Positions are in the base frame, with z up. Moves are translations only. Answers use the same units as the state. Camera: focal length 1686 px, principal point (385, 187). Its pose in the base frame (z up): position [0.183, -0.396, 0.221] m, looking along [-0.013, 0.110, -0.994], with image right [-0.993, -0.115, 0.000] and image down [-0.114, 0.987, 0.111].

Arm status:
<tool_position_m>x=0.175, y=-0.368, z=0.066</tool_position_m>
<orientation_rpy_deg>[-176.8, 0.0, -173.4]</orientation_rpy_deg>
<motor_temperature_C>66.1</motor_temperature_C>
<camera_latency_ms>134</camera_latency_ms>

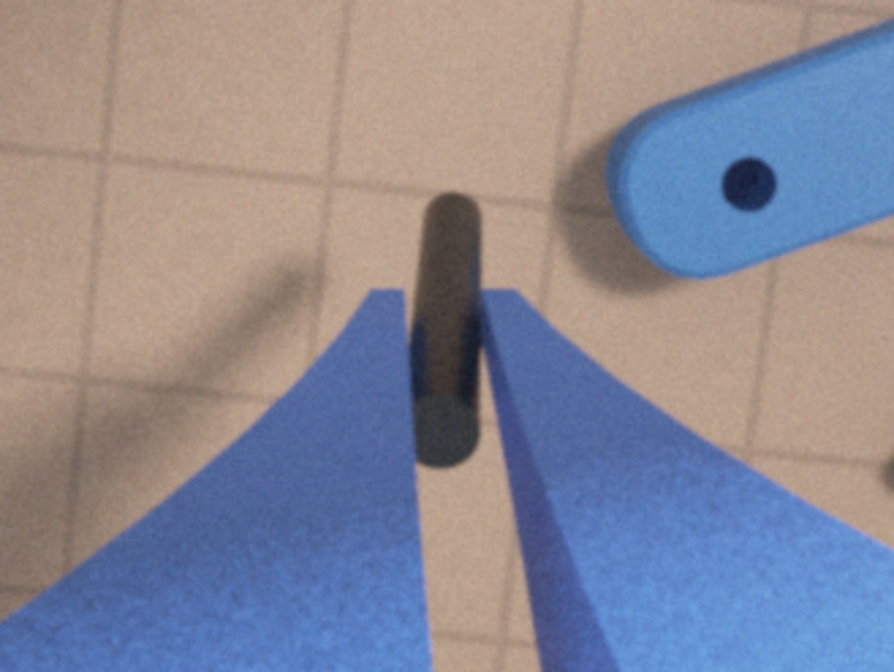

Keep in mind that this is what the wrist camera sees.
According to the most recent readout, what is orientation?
[-176.8, 0.0, -173.4]
